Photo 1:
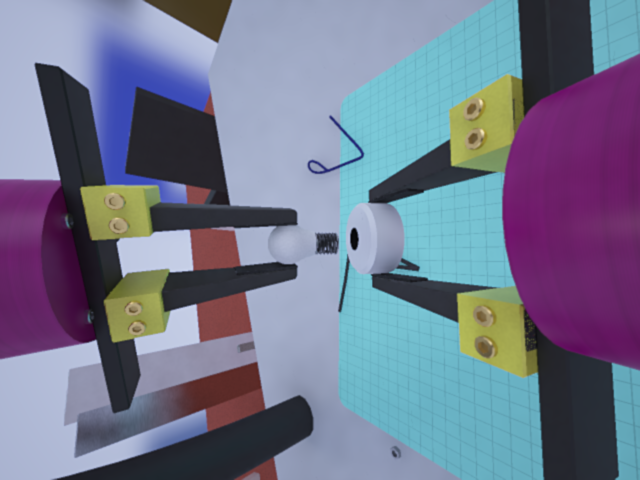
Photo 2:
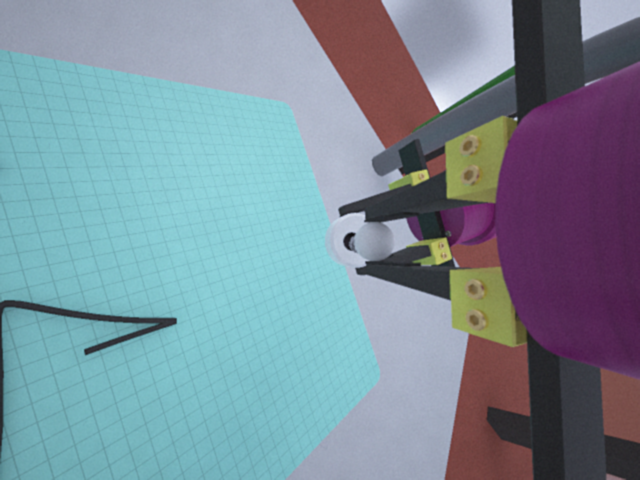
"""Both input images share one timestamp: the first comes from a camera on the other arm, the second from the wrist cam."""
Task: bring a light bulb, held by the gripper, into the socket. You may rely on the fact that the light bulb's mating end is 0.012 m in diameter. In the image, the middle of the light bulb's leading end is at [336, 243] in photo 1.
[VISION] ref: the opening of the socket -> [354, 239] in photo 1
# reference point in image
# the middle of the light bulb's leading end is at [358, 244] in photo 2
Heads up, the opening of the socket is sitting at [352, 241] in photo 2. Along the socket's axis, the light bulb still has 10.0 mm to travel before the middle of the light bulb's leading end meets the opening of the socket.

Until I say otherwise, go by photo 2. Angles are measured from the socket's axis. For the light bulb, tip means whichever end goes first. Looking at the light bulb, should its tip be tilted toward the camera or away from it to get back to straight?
toward

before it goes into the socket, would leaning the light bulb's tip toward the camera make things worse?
no

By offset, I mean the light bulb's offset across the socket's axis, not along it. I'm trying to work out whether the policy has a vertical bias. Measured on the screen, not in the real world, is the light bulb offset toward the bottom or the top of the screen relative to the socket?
Bottom
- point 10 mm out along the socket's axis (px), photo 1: [336, 239]
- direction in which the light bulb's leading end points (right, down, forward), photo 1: [0.98, 0.00, 0.20]
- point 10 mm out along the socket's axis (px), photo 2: [357, 240]
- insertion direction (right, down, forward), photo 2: [-0.23, 0.05, 0.97]
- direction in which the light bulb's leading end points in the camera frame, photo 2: [-0.18, 0.06, 0.98]
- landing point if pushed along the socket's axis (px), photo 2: [352, 244]
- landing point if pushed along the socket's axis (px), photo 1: [353, 243]
